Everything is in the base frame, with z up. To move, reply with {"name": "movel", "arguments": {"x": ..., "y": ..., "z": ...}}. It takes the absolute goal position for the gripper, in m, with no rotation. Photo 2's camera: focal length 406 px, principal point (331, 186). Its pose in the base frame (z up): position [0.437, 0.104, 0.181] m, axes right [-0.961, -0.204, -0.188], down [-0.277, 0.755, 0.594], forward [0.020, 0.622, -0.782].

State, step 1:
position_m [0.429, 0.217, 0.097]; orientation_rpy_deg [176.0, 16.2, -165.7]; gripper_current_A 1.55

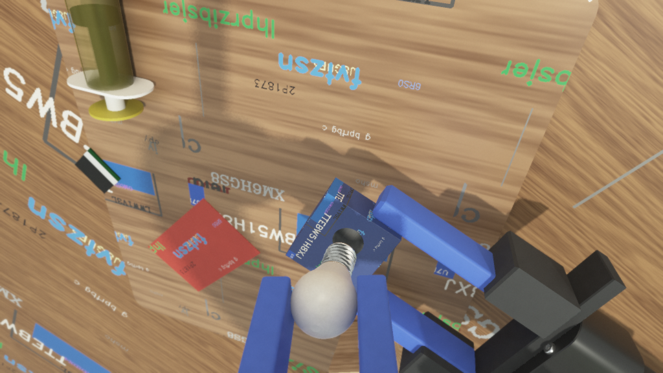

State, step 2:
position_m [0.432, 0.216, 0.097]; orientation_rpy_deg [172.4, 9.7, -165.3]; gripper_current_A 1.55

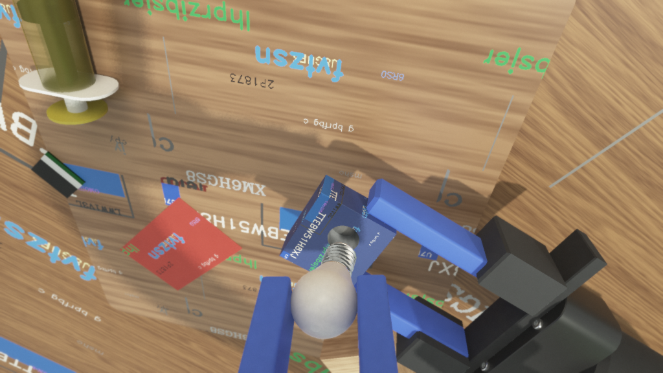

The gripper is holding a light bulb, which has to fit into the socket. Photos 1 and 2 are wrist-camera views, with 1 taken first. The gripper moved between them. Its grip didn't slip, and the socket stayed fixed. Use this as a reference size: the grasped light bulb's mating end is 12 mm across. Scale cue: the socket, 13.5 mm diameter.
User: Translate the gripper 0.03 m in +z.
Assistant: {"name": "movel", "arguments": {"x": 0.432, "y": 0.216, "z": 0.127}}
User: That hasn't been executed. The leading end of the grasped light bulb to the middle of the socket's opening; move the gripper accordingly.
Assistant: {"name": "movel", "arguments": {"x": 0.432, "y": 0.224, "z": 0.081}}
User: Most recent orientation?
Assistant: [172.4, 9.7, -165.3]
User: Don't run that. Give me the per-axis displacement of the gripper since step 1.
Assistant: [0.003, -0.001, 0.000]
